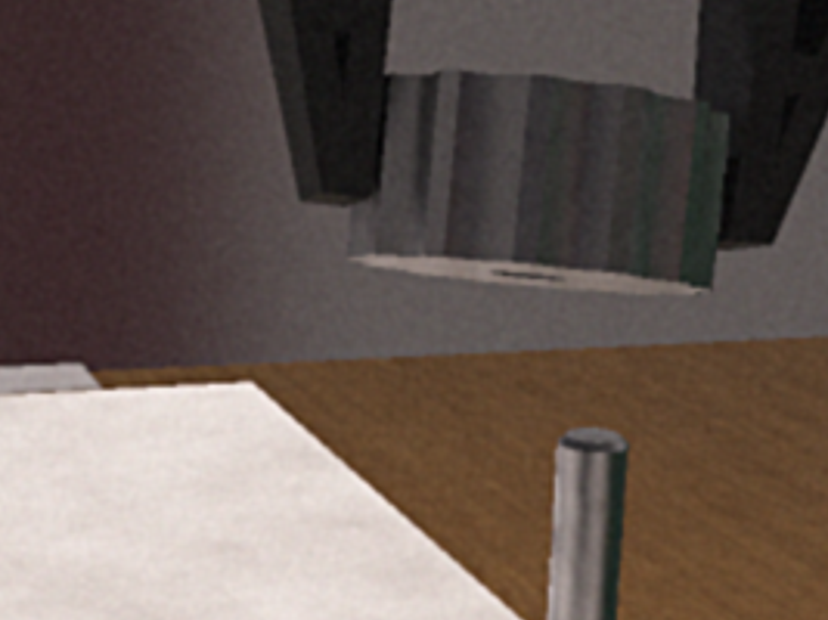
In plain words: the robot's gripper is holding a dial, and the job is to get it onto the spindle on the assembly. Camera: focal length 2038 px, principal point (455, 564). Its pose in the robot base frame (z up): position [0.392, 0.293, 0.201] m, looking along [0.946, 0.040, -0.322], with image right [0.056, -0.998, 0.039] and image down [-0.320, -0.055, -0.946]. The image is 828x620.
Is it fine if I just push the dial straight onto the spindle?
Not yet. Swing the dial's tail end 2° left and 14° towards the camera, pivoting on its leading end. Shift the dial 6.5 mm right and 5.0 mm away from the camera. Then guide it straight on.
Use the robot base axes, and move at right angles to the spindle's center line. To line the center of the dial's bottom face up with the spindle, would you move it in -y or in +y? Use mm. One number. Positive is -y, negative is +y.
6.5
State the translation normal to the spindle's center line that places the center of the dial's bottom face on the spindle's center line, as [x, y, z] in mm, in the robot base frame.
[5.0, -6.5, 0.0]
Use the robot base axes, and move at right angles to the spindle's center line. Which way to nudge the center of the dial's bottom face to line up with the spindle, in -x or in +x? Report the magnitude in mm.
5.0 mm +x
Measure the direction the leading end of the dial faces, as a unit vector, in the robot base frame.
[-0.24, 0.04, -0.97]
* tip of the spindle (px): (593, 435)
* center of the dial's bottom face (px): (528, 275)
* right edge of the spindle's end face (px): (621, 436)
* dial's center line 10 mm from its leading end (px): (540, 158)
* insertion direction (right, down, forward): [-0.04, 0.95, 0.32]
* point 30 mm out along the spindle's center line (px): (615, 96)
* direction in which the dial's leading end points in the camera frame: [-0.09, 0.99, 0.09]
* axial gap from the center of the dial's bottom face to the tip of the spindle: 15.1 mm
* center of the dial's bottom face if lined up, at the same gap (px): (604, 269)
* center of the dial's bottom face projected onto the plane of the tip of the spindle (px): (520, 446)
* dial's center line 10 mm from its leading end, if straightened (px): (534, 158)
